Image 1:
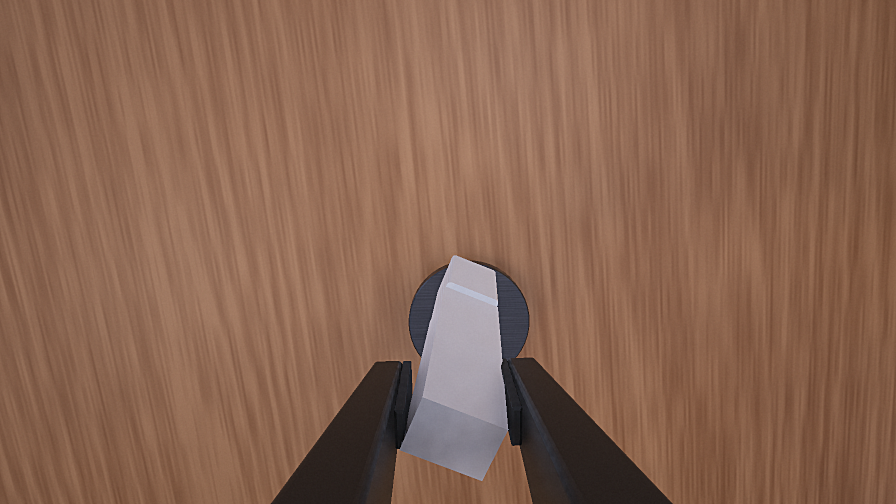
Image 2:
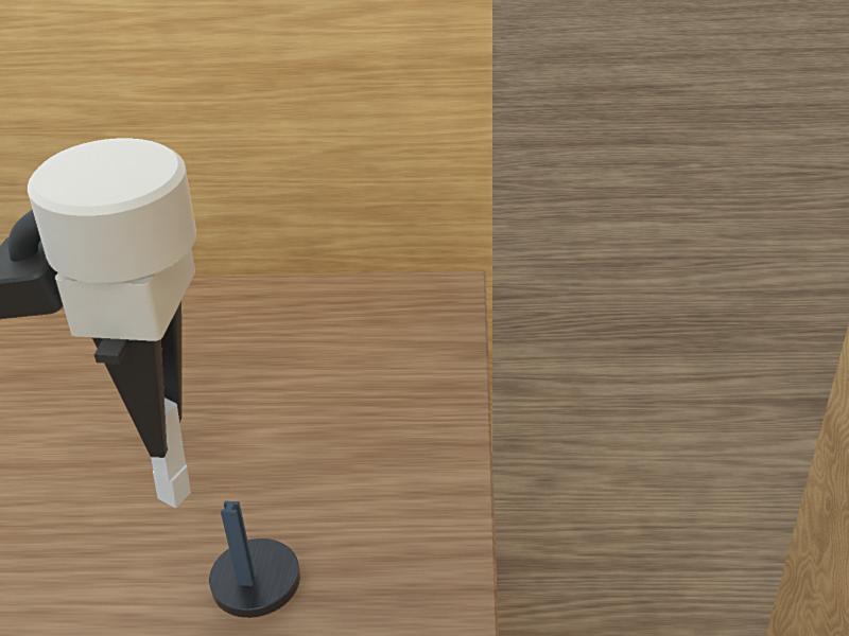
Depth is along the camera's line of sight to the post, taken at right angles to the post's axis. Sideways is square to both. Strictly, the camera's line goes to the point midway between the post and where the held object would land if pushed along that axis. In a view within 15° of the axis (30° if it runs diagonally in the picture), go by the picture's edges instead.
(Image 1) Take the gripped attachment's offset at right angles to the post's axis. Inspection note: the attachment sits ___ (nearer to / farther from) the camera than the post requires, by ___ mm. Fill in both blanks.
Nearer to, 34 mm

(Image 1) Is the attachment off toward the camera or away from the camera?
toward the camera

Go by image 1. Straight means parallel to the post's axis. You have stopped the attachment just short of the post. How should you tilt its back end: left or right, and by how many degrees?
Right, 5°

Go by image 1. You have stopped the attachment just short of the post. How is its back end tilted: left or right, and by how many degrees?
Left, 5°

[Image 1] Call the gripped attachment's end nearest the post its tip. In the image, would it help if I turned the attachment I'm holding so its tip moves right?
No

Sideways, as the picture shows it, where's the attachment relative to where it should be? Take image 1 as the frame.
Too far right

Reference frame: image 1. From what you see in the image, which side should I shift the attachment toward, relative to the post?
The left

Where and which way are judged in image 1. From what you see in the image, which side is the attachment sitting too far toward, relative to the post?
The right

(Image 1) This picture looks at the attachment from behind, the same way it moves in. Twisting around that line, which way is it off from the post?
Clockwise.

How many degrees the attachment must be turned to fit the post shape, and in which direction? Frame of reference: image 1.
23° counterclockwise

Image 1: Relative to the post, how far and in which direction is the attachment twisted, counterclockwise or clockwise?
It's twisted 23° clockwise.

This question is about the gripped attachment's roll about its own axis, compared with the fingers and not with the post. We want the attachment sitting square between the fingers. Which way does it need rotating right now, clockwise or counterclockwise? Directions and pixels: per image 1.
It needs rotating counterclockwise, by 23°.

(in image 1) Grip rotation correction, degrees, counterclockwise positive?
+23°

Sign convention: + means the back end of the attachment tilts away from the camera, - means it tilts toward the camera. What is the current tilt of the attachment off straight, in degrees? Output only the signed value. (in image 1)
+6

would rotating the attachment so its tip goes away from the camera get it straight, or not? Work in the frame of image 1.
yes
